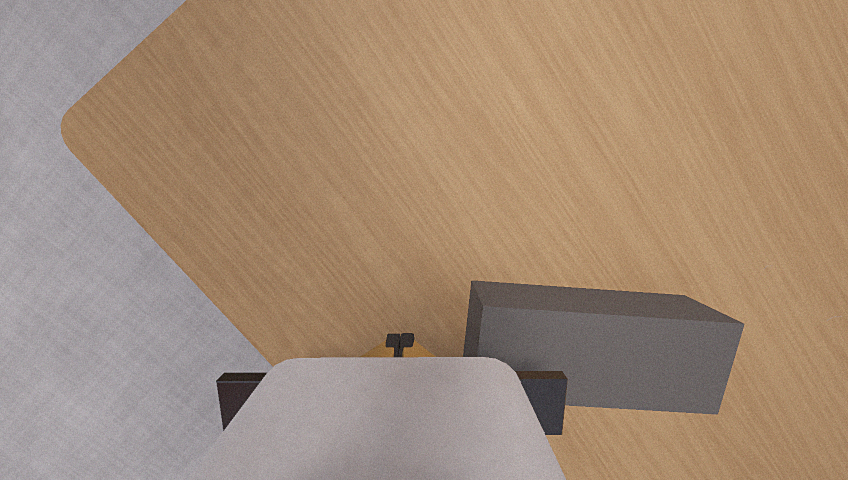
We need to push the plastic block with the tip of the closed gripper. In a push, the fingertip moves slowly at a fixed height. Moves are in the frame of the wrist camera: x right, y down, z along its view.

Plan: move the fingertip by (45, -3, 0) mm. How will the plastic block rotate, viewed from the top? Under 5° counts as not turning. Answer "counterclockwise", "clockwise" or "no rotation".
no rotation

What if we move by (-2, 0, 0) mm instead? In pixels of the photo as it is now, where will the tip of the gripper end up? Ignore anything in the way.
(396, 342)

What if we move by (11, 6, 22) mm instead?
(423, 341)
